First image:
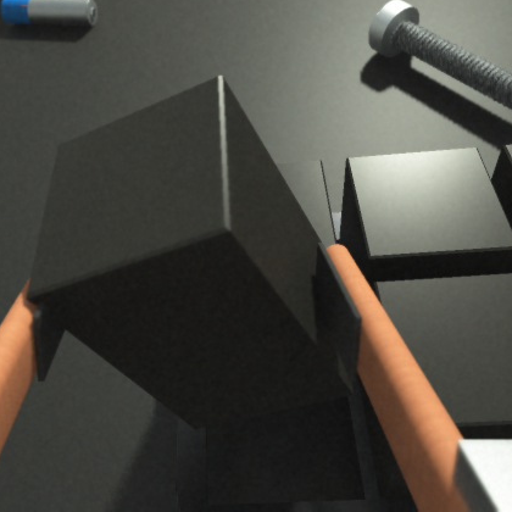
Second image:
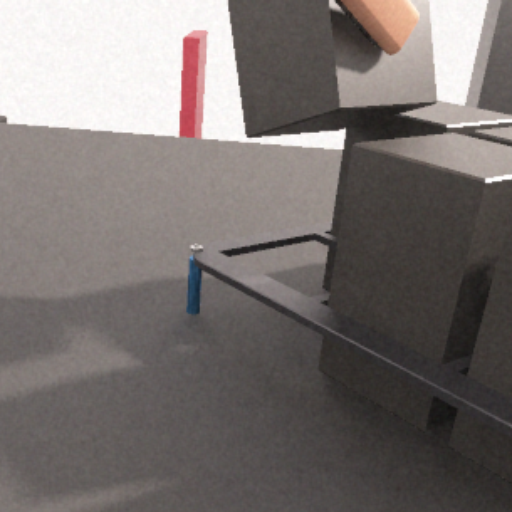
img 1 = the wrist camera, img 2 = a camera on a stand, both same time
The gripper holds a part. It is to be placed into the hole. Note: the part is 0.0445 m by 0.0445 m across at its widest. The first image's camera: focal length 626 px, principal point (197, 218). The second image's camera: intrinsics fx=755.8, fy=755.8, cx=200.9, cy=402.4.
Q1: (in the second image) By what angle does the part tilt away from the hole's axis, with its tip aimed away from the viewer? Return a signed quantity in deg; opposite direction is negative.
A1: -15

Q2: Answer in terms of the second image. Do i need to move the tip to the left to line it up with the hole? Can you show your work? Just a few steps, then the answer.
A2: Tip at (339, 121), hole at (312, 261)
Gap along the axis ≈ 46.9 mm
Pushed straight in, it lands at (320, 257)
Its miss has a component of 6.7 px to the right
Scale that way ≈ 2.8 px/mm
Offset = 6.7 / 2.8 = 2.4 mm
Answer: Yes

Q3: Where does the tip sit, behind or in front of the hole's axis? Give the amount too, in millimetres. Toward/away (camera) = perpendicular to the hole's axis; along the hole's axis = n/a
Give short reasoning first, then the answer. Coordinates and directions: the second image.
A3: The second image: tip at (339, 121), hole at (312, 261)
The first image: tip at (265, 339), hole at (278, 425)
Let g be the gap along the axis, d the offset away from the second image's camera, and s the offset to the right in the second image
s ≈ 2.4 mm
In the second image it looks 46.2 mm out along the axis: 0.95 g + 0.32 d = 46.2
In the first image it looks -2.6 mm across the axis (right is positive): -0.72 d + 0.69 s = -2.6
Solving: g = 46.6 mm, d = 5.9 mm
Answer: Behind, 5.9 mm

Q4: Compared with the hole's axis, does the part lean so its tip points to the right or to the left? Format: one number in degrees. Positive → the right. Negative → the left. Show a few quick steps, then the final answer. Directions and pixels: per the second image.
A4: Tip at (339, 121)
30 mm back along its center line: (328, 24)
If it were straight, that would be at (353, 20)
The difference has a component of 24.6 px to the left
At about 3.18 px/mm, that's 24.6 / 3.18 = 7.7 mm
Its rear end leans asin(7.7 / 30) = 15° that way, so its tip points to the right
Answer: 15

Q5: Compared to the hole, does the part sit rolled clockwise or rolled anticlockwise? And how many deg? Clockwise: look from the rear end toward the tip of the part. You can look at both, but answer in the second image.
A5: 0°

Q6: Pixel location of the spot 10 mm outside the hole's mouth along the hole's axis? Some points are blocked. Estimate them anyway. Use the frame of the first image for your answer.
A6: (278, 413)

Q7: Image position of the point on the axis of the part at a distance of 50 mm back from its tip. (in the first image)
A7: (180, 240)

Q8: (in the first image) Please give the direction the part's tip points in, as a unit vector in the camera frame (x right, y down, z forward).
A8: [0.46, 0.58, 0.67]

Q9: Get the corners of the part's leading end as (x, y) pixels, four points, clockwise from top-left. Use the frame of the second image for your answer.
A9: (248, 138), (340, 110), (434, 104), (338, 130)

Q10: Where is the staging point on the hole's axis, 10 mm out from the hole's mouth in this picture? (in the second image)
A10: (316, 234)

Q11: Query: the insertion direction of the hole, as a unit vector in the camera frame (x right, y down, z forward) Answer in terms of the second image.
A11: [-0.06, 0.86, 0.50]

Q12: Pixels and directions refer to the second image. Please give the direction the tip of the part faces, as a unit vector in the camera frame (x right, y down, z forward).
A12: [0.16, 0.96, 0.22]

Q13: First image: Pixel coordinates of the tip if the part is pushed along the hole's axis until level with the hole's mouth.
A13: (270, 409)
